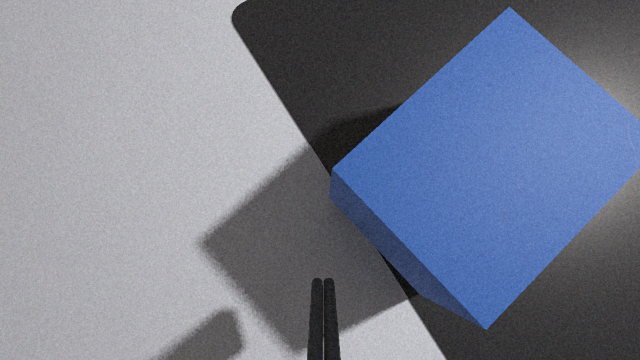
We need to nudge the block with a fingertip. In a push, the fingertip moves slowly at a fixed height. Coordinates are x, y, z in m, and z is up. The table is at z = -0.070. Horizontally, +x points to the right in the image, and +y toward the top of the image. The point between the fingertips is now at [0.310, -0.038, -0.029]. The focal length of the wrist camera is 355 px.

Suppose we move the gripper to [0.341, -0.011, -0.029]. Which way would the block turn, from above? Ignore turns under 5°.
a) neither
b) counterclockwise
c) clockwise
a

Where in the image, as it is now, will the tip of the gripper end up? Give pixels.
[418, 216]

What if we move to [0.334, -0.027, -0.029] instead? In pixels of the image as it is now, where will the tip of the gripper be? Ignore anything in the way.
[397, 266]

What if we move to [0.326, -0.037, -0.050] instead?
[365, 289]

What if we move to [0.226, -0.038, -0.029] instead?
[51, 304]

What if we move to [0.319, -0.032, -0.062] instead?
[344, 274]
